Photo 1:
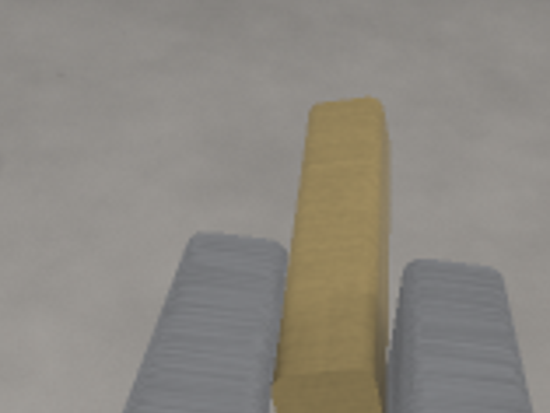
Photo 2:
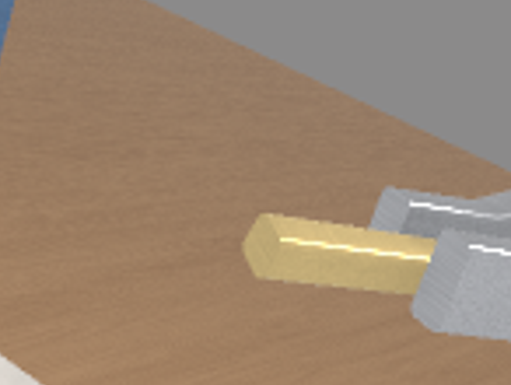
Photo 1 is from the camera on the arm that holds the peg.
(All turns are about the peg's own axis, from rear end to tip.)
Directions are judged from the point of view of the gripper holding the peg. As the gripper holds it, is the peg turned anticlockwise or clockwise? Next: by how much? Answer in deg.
16 deg anticlockwise
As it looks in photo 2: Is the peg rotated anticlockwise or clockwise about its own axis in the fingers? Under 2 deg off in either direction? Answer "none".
Clockwise
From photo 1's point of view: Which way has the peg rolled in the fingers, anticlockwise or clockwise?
Anticlockwise
